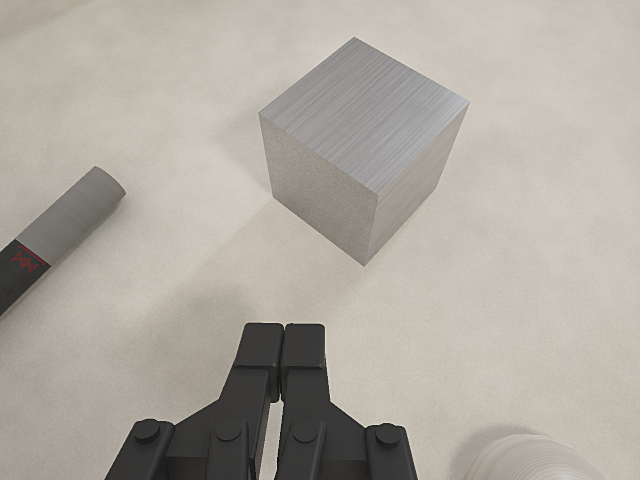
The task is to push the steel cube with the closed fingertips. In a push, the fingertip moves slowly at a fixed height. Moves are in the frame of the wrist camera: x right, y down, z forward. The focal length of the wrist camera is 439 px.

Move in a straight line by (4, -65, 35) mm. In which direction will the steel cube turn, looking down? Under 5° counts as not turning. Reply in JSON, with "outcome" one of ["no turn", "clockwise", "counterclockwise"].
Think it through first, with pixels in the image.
The push goes from (285, 341) to (306, 127).
In the image, it goes mostly up.
The center of mass is at (359, 155). Projected to the push's height, it's at (363, 120).
The push's line passes left of the center of mass.
Pushing up, left of the center of mass, turns it clockwise.
Answer: {"outcome": "clockwise"}

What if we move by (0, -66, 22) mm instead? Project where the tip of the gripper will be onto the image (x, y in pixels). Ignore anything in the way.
(290, 112)

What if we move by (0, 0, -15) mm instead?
(280, 356)

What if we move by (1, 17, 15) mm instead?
(292, 385)
